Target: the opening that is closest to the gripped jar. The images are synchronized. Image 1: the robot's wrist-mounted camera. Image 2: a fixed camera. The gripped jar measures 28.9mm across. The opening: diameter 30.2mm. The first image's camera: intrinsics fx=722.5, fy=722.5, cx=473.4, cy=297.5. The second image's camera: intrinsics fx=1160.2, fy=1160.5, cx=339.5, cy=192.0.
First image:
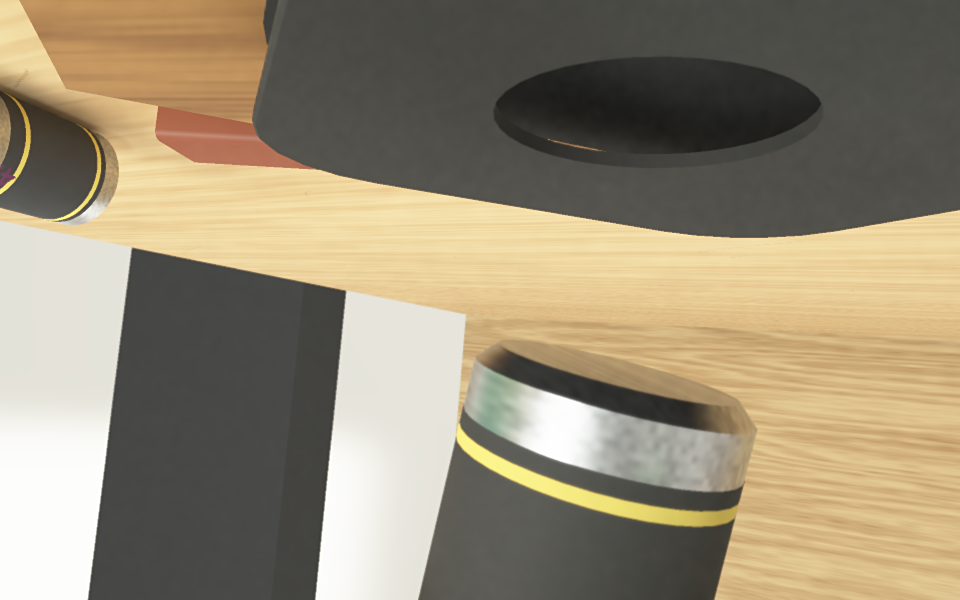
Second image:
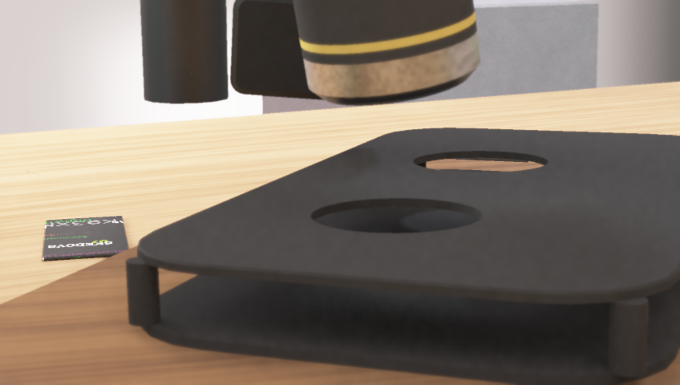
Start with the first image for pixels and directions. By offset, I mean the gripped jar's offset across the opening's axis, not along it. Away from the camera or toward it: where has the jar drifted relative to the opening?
Away from it
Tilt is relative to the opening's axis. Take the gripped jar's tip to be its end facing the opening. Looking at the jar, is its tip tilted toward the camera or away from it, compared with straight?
toward
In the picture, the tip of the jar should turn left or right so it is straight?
left
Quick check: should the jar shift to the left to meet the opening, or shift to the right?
It should shift to the right.
